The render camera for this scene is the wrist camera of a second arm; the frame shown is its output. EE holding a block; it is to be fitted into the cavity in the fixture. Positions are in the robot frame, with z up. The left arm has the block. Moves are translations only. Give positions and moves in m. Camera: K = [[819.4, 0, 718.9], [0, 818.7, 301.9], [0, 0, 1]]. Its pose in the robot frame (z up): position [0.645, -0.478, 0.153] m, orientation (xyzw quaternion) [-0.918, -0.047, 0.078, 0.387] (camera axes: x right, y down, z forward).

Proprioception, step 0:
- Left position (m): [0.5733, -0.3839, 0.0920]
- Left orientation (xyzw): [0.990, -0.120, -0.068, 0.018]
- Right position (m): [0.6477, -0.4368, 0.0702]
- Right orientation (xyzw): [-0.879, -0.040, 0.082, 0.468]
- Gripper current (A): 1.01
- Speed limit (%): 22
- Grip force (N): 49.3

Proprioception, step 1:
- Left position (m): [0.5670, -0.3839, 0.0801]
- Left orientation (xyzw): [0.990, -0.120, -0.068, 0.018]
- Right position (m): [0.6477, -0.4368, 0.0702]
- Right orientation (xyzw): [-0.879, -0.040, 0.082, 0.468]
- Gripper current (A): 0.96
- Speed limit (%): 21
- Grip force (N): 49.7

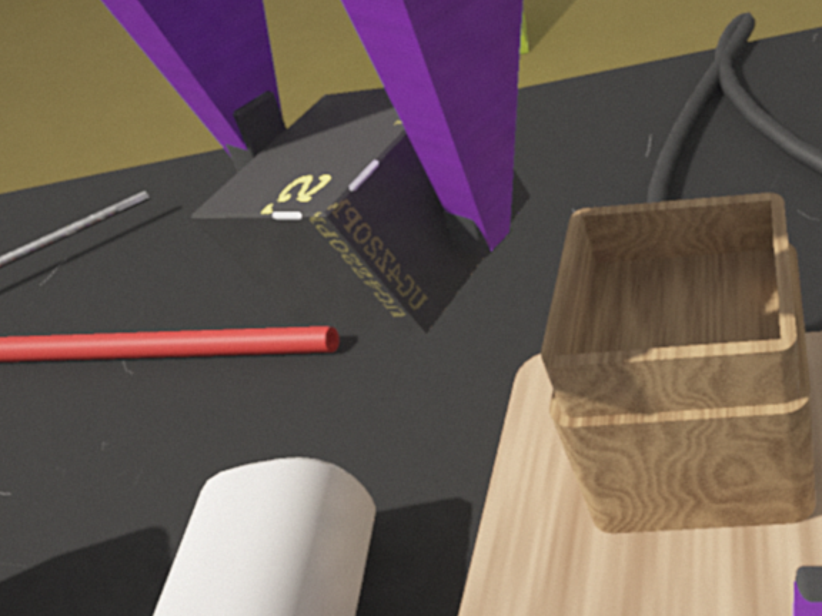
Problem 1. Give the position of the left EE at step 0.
[0.5733, -0.3839, 0.0920]
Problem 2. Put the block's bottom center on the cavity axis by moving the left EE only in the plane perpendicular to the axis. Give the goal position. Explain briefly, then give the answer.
Now at [0.5670, -0.3839, 0.0801]
Move by [0.0386, 0.0156, 0.0000]
x: 0.5670 + 0.0386 = 0.6056
y: -0.3839 + 0.0156 = -0.3683
z: 0.0801 + 0.0000 = 0.0801
So: [0.6056, -0.3683, 0.0801]
